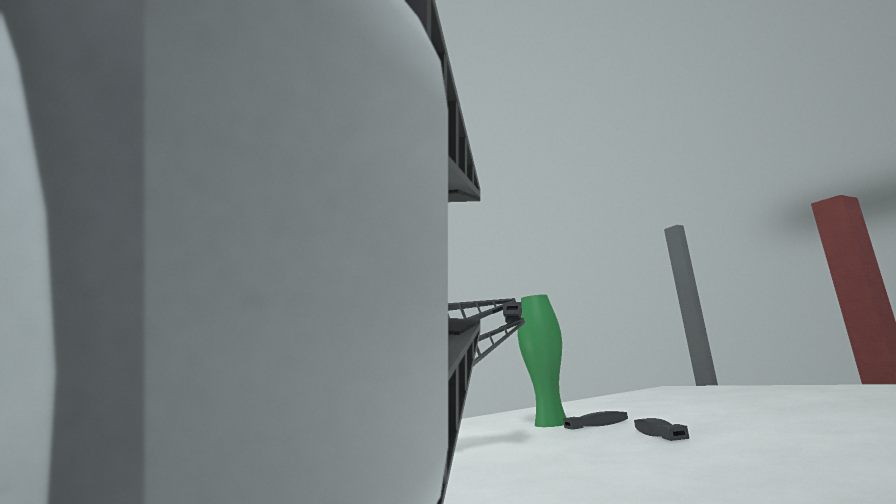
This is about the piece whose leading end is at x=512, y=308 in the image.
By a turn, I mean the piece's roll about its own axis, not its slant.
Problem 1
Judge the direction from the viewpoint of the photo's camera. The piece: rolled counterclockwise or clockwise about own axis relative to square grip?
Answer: Clockwise
